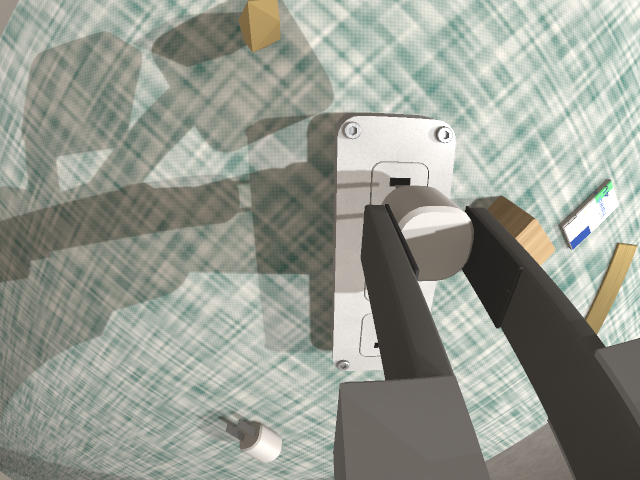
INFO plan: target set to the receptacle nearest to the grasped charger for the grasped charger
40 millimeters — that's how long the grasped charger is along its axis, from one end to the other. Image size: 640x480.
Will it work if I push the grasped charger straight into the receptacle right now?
Yes. It's lined up and straight, so guide it straight in.
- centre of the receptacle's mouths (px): [398, 197]
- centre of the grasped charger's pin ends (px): [401, 202]
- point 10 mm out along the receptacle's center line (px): [404, 205]
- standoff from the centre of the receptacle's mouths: 6.3 mm
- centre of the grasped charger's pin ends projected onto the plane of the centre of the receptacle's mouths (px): [398, 197]
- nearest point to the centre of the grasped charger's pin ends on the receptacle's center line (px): [402, 202]
